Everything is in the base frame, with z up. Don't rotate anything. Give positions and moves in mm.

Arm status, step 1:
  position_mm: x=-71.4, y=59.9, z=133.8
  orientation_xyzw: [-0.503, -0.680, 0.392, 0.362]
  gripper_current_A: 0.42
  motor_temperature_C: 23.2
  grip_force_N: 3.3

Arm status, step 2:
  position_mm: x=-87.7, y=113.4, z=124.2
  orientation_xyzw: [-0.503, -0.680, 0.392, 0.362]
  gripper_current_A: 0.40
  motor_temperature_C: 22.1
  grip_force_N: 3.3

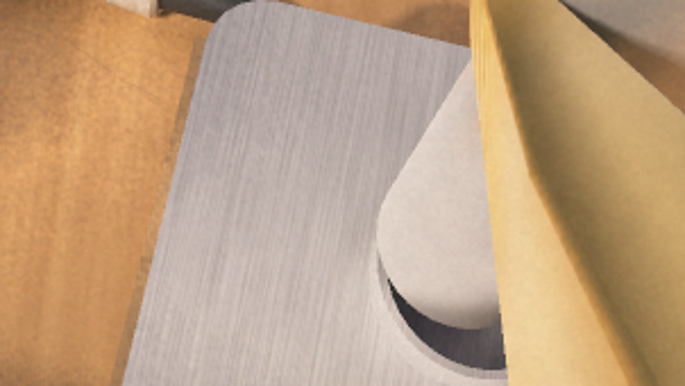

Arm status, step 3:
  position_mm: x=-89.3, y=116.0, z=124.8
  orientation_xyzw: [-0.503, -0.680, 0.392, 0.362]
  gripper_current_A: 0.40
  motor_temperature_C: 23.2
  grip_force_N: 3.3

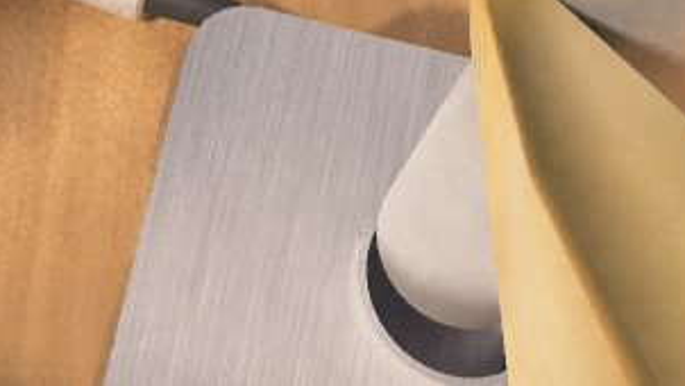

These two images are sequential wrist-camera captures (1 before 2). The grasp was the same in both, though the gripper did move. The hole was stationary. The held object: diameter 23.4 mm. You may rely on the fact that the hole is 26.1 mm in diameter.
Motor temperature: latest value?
23.2 C
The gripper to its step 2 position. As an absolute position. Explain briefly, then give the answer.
Now at x=-89.3, y=116.0, z=124.8
Move by x=1.6, y=-2.6, z=-0.6
x: -89.3 + 1.6 = -87.7
y: 116.0 - 2.6 = 113.4
z: 124.8 - 0.6 = 124.2
=> x=-87.7, y=113.4, z=124.2
